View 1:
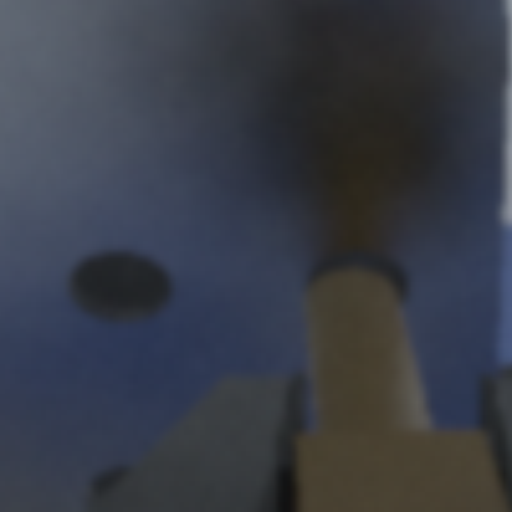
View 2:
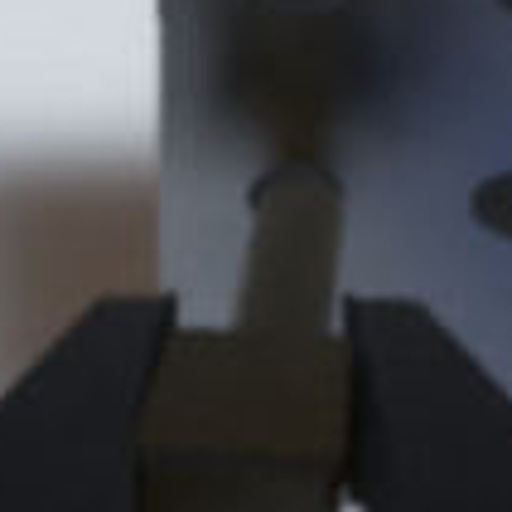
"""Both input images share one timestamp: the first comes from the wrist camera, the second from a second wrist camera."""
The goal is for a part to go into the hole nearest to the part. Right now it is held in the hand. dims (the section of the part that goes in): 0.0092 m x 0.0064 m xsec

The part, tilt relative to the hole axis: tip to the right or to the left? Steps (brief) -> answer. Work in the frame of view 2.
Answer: Tip at [301, 209]
50 mm back along its center line: [253, 449]
If it were straight, that would be at [297, 450]
The difference has a component of 43.8 px to the left
At about 14.15 px/mm, that's 43.8 / 14.15 = 3.1 mm
Its tail end leans asin(3.1 / 50) = 4° that way, so its tip points to the right
Answer: right
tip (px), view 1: [351, 300]
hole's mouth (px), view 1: [357, 287]
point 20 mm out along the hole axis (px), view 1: [358, 364]
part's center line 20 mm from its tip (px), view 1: [365, 380]
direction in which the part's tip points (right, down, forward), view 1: [-0.10, -0.38, 0.92]
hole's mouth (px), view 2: [295, 199]
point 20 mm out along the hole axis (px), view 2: [293, 271]
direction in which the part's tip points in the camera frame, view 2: [0.08, -0.38, 0.92]
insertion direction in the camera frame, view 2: [0.02, -0.38, 0.92]
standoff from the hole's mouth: 3.3 mm
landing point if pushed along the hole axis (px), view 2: [302, 198]
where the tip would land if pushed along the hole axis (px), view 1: [351, 288]
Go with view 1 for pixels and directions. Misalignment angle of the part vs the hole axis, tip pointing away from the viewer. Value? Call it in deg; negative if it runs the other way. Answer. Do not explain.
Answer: 0
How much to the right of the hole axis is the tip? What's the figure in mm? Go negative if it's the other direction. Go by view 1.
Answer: -0.7
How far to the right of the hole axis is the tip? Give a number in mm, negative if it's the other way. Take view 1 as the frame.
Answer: -0.7
